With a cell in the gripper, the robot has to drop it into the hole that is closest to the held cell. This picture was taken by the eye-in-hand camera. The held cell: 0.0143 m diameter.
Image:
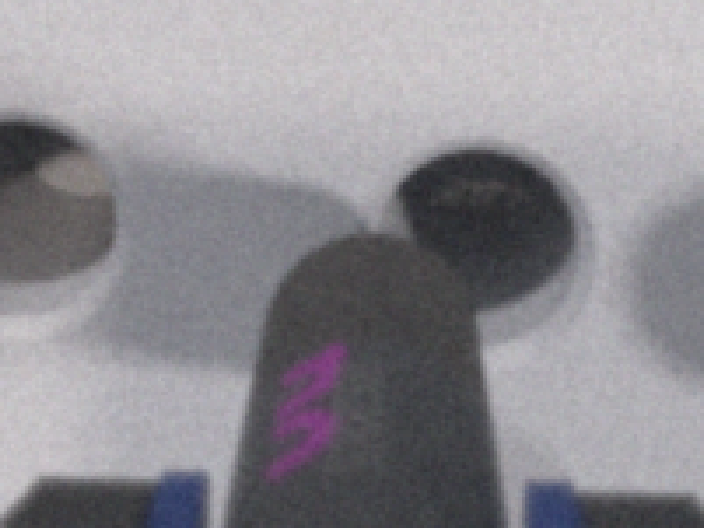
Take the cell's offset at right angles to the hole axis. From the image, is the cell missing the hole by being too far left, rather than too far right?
Yes

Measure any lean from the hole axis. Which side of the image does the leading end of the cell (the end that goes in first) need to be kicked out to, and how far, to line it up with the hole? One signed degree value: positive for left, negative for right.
-2°

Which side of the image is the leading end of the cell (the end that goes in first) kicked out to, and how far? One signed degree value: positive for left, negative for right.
2°

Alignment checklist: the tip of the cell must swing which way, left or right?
right

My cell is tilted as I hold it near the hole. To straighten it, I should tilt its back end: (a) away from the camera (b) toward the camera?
a

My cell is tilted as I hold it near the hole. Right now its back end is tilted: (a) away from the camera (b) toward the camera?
b

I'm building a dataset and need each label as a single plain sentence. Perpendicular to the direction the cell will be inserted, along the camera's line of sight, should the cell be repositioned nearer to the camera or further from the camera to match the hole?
It should be repositioned nearer to the camera.

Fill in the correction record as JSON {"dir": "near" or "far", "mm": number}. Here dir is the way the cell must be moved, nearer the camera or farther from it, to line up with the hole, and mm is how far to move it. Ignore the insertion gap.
{"dir": "near", "mm": 2.3}

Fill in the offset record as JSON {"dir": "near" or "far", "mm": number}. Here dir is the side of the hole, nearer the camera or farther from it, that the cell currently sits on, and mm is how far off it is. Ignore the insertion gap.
{"dir": "far", "mm": 2.3}
